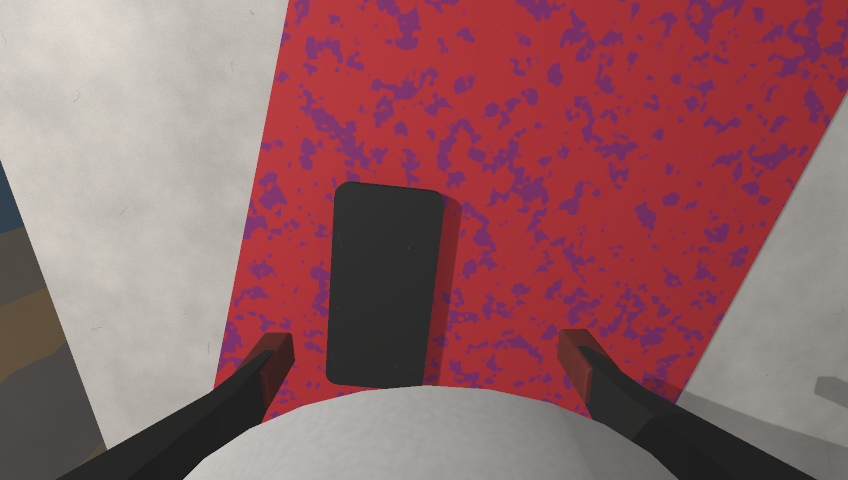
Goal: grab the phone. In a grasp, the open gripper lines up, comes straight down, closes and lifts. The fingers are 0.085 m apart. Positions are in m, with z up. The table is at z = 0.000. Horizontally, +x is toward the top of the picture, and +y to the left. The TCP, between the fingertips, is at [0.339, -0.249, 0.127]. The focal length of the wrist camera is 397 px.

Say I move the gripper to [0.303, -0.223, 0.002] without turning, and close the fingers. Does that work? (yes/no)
yes

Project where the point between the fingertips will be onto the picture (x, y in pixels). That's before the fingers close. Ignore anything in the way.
[384, 295]

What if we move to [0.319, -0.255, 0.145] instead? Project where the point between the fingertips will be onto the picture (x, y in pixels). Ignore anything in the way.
[448, 437]

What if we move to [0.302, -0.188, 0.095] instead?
[282, 385]
